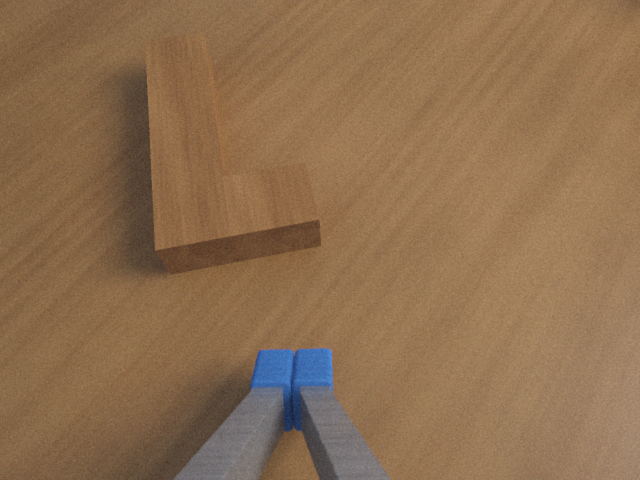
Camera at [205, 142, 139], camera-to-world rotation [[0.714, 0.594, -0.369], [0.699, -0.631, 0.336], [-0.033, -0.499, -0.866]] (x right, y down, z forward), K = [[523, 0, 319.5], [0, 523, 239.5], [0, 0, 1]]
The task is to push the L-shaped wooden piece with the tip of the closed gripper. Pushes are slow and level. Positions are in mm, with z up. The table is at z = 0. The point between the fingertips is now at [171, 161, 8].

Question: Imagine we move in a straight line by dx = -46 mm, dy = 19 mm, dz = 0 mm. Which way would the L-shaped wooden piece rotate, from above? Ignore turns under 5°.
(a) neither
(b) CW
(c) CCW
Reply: a

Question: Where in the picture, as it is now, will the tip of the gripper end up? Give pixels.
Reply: [234, 221]

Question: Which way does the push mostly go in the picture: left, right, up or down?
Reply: up
